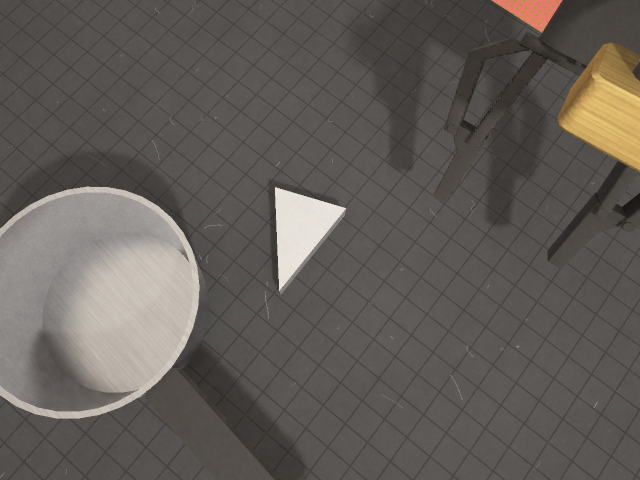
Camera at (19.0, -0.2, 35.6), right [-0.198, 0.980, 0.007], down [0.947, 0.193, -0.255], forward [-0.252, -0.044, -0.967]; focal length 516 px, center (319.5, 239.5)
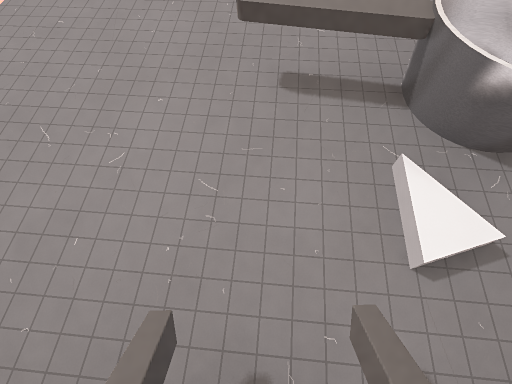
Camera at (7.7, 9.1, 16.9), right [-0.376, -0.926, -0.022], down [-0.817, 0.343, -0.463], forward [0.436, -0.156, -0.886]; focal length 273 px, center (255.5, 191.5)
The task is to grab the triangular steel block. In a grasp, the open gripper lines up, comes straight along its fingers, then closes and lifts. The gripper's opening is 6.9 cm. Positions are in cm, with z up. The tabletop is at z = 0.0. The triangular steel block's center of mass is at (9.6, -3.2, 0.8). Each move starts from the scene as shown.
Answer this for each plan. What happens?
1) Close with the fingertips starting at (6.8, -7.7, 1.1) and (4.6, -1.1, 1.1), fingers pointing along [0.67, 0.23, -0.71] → The fingers miss it, and close on air.
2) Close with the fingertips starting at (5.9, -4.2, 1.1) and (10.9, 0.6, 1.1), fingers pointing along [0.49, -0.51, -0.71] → It slips out of the fingers as they lift.
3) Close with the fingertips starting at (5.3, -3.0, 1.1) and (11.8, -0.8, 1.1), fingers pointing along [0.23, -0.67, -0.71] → It slips out of the fingers as they lift.
